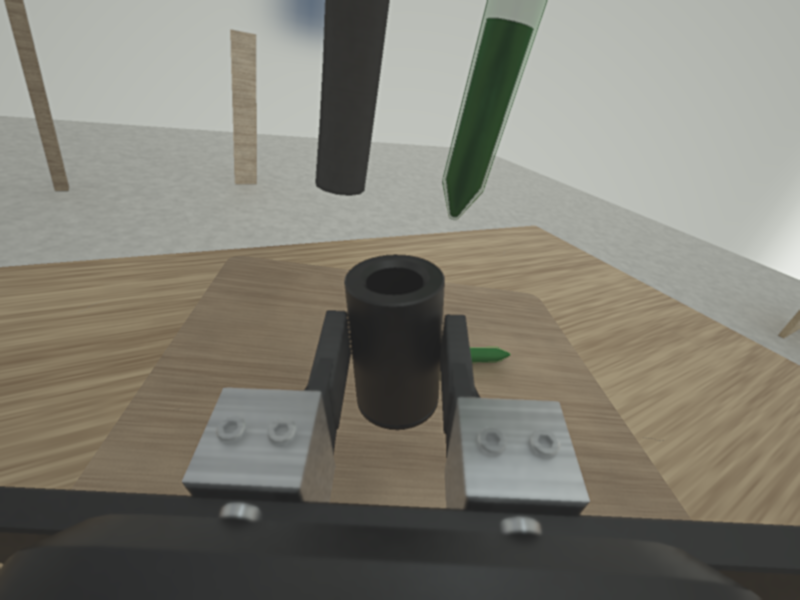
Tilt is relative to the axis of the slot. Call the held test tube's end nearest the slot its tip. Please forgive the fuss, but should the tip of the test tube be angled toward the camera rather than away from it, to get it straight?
Yes
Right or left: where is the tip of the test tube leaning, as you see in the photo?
left
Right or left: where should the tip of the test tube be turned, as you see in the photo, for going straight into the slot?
right
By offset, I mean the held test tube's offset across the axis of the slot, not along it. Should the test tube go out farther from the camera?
No
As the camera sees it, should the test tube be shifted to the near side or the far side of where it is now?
the near side
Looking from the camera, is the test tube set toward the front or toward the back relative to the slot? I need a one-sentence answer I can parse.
It is set toward the back.
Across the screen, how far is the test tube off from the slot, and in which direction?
14.3 mm to the right
